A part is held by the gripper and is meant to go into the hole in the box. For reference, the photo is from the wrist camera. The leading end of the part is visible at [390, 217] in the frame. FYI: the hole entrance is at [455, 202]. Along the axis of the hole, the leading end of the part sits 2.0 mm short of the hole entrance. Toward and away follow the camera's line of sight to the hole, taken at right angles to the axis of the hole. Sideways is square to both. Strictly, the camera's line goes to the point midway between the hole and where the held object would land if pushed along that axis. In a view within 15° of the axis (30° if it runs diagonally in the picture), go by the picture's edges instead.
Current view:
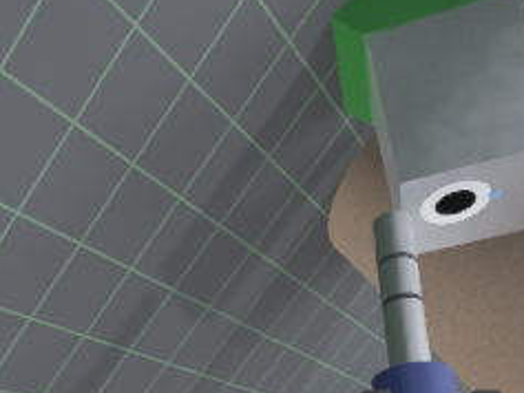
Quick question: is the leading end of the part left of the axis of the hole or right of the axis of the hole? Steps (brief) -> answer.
Leading end at [390, 217], hole at [455, 202]
Gap along the axis ≈ 2.0 mm
Pushed straight in, it lands at [388, 208]
Its miss has a component of 66.1 px left
Scale that way ≈ 6.34 px/mm
Offset = 66.1 / 6.34 = 10.4 mm
Answer: Left
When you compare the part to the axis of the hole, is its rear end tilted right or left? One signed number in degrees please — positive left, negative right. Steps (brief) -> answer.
Leading end at [390, 217]
30 mm back along its center line: [411, 378]
If it were straight, that would be at [425, 377]
The difference has a component of 13.0 px left
At about 6.8 px/mm, that's 13.0 / 6.8 = 1.9 mm
Its rear end leans asin(1.9 / 30) = 4° that way, so its leading end points right
Answer: 4
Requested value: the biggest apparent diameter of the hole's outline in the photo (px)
44
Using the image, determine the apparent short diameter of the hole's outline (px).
22
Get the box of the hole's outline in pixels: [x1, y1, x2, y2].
[434, 189, 476, 215]
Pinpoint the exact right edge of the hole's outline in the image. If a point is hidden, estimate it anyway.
[476, 196]
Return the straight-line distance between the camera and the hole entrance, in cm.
14.5 cm
